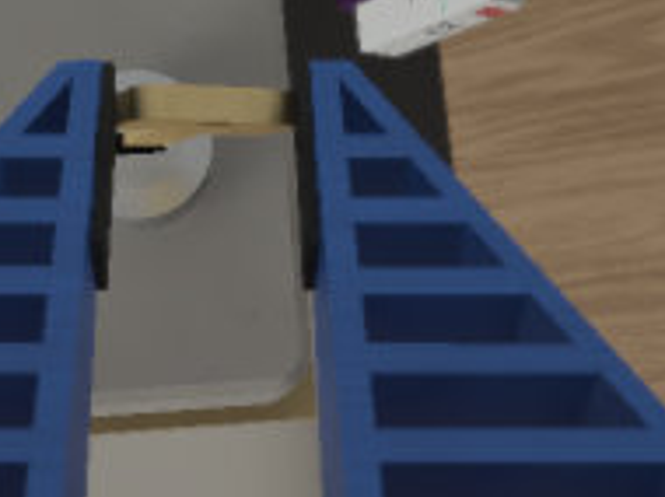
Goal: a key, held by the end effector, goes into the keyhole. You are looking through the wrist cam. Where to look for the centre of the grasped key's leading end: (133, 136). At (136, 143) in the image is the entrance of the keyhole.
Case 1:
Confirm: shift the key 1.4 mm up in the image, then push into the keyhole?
Not yet. Tilt the key's rear end 14 degrees left and 9 degrees up in the image, pivoting on its tip. Roll it 4 degrees counterclockwise, as seen from its rear end. Then make that move, and slide it straight in.

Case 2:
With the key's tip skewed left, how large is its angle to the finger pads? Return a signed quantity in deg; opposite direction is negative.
14
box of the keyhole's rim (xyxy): [107, 130, 165, 156]
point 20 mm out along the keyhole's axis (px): (129, 110)
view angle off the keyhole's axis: 13 degrees
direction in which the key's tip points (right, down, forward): [-0.25, 0.11, 0.96]
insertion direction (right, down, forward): [-0.01, 0.27, 0.96]

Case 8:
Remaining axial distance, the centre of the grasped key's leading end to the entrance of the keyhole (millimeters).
Hard to tell from nearly end-on: probably 7 to 30 mm. A side view would help.
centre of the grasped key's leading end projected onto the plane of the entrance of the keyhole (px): (137, 152)
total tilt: 17 degrees
